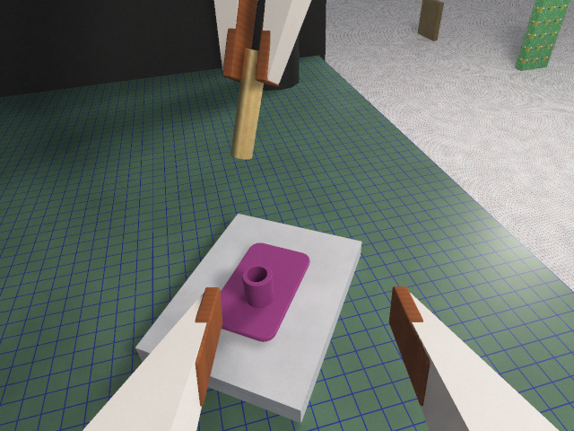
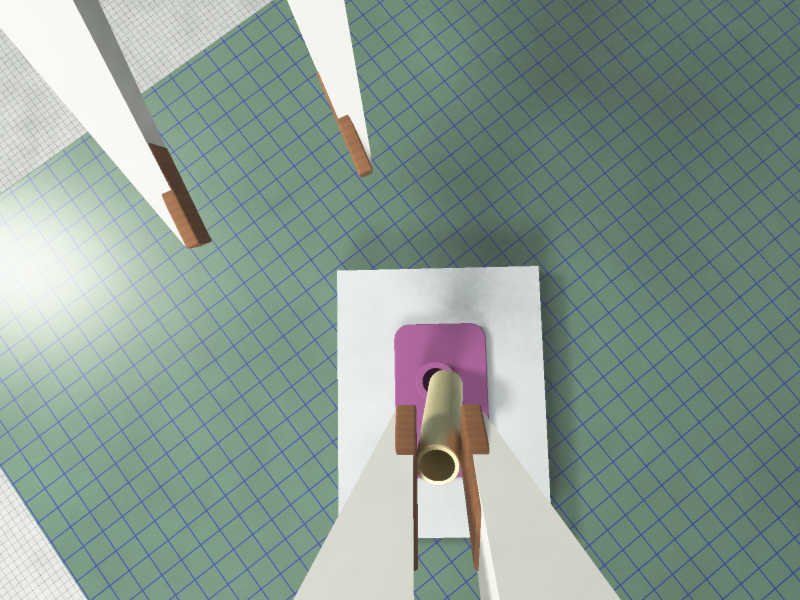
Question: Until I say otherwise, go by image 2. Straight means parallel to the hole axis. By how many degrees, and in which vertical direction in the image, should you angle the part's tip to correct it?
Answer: 21° down

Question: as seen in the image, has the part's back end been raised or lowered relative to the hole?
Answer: it's been lowered.

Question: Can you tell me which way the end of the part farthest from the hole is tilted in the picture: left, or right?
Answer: Left

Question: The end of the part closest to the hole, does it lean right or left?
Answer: It leans right.
